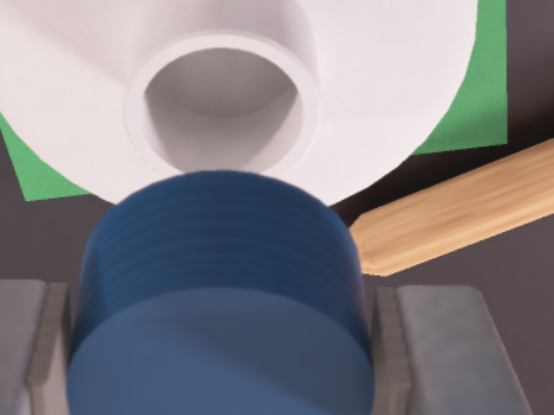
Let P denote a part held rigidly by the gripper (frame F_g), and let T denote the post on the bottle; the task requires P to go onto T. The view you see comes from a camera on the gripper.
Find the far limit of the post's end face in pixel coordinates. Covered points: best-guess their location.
(221, 190)
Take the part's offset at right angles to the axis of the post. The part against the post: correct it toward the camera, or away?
toward the camera
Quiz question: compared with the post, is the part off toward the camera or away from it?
Away from it
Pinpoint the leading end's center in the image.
(221, 276)
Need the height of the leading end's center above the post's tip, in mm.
28.1 mm
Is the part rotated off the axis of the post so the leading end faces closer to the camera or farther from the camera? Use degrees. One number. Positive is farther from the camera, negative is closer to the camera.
0
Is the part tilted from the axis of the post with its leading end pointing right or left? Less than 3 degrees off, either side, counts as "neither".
neither
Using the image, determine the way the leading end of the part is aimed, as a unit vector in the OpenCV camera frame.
[-0.01, -0.64, 0.77]
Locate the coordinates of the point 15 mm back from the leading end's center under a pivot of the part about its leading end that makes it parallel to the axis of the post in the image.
(220, 380)
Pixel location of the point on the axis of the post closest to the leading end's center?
(219, 269)
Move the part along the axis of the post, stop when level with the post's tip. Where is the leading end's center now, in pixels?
(223, 123)
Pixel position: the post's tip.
(221, 116)
